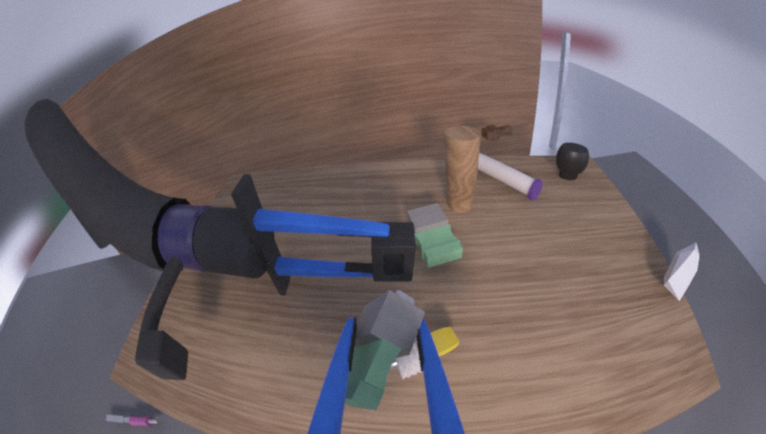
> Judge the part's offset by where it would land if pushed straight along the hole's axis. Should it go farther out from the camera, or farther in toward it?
Farther out from the camera, 9.8 mm.
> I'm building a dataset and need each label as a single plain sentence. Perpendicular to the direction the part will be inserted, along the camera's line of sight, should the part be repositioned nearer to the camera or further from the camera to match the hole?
It should be repositioned further from the camera.
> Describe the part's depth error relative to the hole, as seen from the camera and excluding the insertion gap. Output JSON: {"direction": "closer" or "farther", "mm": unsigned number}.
{"direction": "closer", "mm": 9.8}
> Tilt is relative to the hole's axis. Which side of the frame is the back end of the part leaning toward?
Left
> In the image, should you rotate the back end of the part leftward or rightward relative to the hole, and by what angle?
Rightward, 21°
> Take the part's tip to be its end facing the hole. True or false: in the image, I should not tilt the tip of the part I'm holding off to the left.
False
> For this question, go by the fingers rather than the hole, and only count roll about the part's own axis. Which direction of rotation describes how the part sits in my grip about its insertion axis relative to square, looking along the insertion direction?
Clockwise
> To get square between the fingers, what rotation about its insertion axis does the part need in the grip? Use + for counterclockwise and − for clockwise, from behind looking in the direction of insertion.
30°
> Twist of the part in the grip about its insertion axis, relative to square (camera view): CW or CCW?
CW
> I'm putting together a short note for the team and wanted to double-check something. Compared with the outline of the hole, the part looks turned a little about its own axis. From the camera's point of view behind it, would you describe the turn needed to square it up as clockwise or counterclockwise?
Counterclockwise
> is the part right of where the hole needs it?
yes
